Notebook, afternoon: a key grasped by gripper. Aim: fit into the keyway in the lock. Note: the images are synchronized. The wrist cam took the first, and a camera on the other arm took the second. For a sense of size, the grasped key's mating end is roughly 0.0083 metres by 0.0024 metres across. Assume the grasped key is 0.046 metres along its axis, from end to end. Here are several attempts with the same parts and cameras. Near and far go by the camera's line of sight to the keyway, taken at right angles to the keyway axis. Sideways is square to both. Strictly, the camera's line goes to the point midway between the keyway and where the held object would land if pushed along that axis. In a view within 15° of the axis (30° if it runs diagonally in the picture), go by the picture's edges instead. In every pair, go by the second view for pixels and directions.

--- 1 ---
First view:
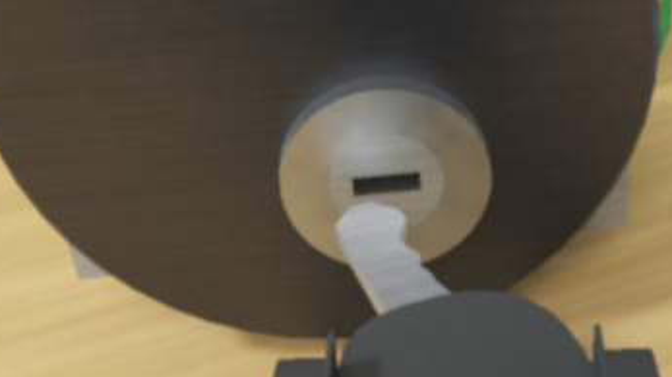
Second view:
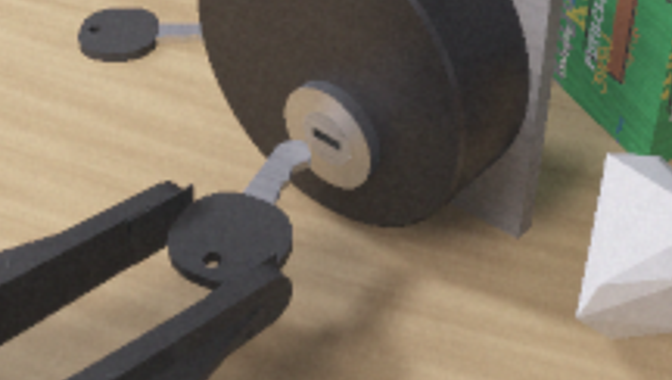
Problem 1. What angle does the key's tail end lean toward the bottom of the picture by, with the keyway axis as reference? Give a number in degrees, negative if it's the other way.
14
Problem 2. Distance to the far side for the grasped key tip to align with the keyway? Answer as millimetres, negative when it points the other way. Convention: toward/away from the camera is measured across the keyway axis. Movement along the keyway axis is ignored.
-2.8
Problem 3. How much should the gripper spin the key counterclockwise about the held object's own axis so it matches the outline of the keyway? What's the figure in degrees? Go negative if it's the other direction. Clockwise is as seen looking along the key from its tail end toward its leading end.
2
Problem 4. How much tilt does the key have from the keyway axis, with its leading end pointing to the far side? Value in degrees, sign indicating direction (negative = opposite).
10
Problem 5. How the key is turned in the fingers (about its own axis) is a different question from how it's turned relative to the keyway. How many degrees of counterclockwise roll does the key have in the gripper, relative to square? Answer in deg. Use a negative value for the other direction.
0
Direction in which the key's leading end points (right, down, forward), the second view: [0.41, -0.51, 0.76]

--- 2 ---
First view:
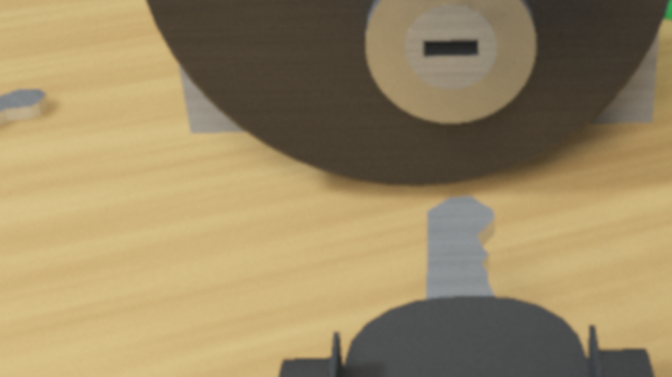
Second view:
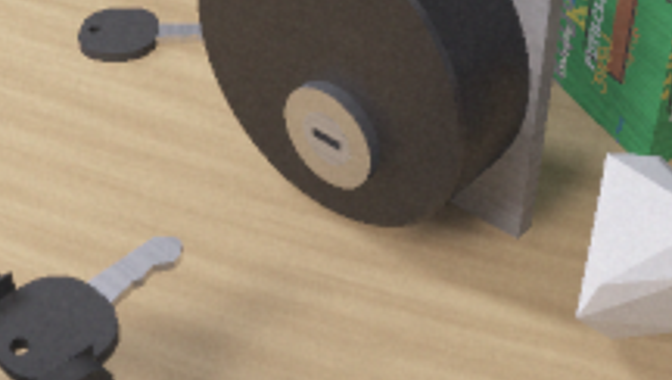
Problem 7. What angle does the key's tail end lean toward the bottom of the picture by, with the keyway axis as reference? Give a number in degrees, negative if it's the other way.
0
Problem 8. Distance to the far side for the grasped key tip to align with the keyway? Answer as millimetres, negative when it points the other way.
1.4
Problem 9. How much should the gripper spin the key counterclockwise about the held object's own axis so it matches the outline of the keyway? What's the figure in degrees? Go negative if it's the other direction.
0
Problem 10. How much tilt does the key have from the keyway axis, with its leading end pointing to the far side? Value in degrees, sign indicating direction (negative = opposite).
0
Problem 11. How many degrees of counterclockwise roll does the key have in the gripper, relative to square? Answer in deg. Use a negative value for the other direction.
0
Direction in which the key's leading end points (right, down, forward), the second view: [0.65, -0.40, 0.64]
